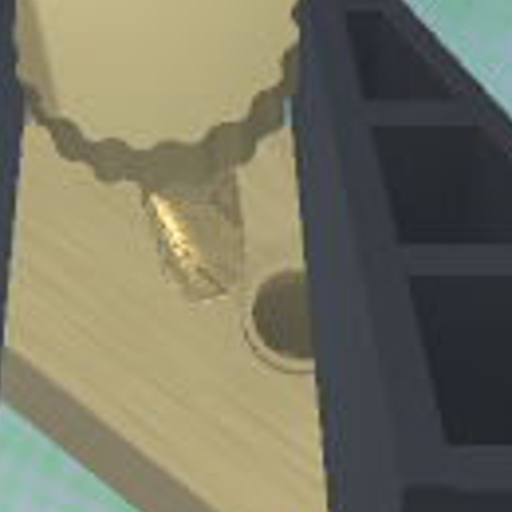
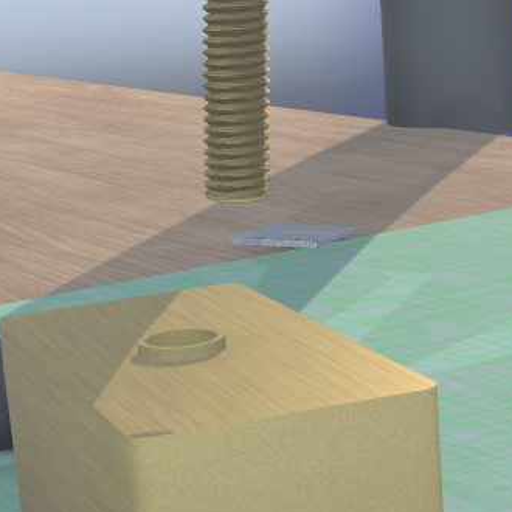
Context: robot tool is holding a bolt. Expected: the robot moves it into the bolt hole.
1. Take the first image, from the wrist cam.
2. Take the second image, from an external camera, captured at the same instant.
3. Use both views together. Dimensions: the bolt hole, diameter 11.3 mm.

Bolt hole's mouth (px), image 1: (297, 313)
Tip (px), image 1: (204, 260)
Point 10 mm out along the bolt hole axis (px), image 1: (304, 288)
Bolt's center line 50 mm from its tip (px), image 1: (163, 63)
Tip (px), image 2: (237, 196)
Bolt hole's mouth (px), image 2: (181, 337)
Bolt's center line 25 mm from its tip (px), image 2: (236, 25)
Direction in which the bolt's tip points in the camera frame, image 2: [0.01, 0.94, 0.34]
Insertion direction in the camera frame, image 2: [0.08, 0.96, 0.28]
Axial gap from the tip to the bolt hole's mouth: 22 mm
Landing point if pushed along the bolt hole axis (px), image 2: (248, 341)
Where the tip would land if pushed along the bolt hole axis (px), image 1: (200, 319)
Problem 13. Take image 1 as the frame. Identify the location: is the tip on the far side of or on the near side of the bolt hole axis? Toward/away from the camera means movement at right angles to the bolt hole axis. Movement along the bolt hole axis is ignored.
Near side
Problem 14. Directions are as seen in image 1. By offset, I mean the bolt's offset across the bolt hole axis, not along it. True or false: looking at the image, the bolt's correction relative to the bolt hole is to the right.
True
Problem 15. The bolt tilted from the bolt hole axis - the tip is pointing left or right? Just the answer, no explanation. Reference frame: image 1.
Right
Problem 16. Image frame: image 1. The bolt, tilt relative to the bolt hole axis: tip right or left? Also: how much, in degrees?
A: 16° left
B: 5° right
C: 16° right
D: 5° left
B
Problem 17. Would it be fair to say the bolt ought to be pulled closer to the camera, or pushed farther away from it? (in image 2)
pushed
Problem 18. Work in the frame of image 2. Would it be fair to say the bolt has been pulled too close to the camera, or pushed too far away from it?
pulled
